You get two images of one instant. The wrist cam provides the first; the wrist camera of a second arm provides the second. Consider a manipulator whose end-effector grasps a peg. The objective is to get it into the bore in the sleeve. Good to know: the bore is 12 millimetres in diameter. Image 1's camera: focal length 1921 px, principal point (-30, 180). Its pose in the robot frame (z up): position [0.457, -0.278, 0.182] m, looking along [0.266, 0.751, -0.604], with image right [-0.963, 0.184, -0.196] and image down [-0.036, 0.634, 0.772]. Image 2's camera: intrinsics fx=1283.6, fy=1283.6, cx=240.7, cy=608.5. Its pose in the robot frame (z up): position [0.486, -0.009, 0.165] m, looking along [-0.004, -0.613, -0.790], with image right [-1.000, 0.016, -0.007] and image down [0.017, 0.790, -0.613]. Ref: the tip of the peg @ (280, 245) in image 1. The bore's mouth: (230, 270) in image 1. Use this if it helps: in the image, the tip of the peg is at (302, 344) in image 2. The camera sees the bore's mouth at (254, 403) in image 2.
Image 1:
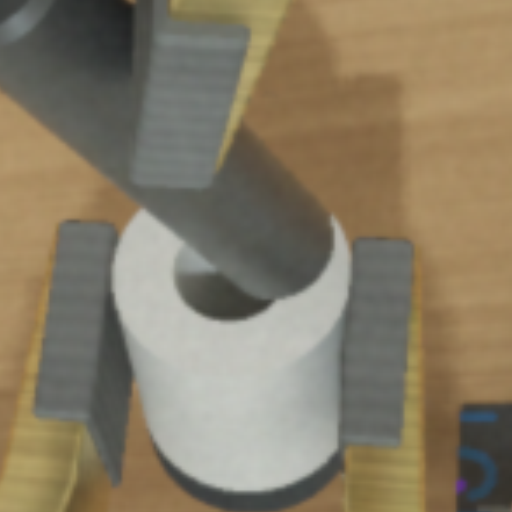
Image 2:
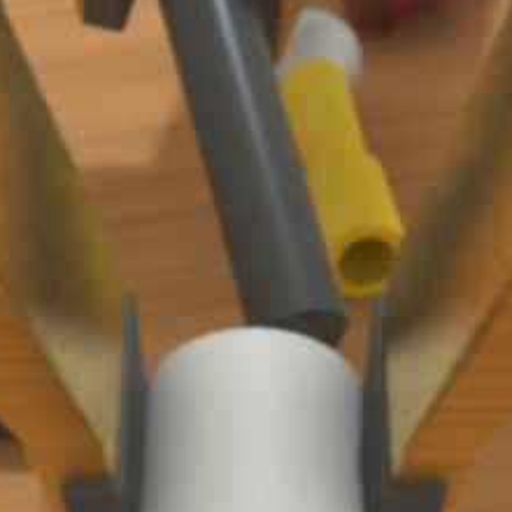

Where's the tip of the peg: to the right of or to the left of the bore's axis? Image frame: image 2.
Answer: right

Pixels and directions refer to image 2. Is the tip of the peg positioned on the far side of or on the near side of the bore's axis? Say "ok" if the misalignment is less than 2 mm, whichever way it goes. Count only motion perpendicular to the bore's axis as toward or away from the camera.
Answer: ok

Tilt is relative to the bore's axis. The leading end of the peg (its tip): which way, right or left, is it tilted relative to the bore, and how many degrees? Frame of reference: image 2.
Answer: Right, 14°

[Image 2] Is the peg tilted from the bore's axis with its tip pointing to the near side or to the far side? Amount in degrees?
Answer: far side, 14°

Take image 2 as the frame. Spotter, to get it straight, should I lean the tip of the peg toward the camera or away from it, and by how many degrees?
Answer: Toward the camera, 14°
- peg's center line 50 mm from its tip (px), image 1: (81, 60)
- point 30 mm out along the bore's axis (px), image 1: (207, 110)
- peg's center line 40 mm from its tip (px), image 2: (224, 65)
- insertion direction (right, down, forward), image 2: [-0.01, 0.86, -0.50]
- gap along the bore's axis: 7.8 mm
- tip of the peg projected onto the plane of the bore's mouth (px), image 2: (303, 397)
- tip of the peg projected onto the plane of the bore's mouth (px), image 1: (284, 283)

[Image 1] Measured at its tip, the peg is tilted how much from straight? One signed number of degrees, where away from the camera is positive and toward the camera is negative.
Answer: +10°

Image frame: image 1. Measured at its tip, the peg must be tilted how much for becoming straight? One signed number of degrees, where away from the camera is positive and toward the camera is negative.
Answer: -10°
